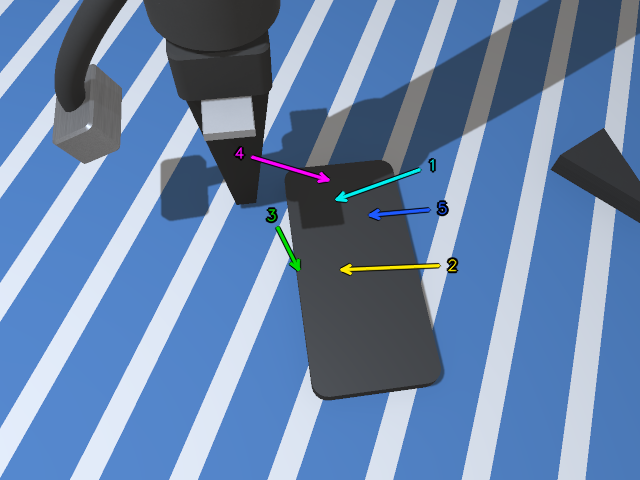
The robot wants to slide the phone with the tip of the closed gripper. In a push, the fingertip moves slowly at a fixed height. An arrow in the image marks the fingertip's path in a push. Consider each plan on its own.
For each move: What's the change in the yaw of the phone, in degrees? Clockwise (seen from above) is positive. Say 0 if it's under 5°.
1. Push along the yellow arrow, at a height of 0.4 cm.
0
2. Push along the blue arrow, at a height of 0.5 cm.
-15
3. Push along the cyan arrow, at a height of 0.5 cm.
-25
